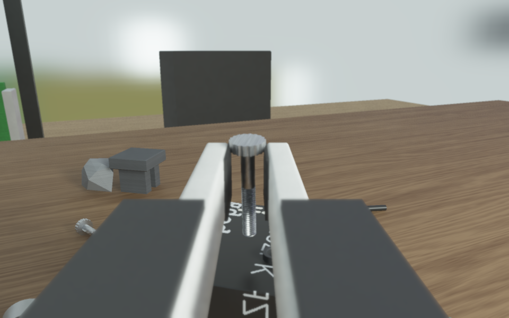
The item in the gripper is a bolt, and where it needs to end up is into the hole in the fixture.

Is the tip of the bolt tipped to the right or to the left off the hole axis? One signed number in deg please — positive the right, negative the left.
1
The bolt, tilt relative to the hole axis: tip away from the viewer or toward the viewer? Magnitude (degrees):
away, 7°
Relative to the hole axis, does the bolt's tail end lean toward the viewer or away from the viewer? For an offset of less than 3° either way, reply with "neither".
toward
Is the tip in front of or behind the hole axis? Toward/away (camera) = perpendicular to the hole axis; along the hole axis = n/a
behind
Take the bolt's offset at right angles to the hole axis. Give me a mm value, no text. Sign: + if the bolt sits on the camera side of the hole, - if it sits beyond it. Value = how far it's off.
-1.4
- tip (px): (249, 233)
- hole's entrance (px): (274, 251)
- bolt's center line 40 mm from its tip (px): (247, 148)
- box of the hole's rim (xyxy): [267, 247, 281, 255]
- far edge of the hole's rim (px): (274, 247)
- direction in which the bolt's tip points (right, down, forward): [0.01, 0.92, 0.39]
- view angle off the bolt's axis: 55°
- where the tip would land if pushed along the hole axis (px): (249, 249)
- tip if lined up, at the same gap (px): (274, 235)
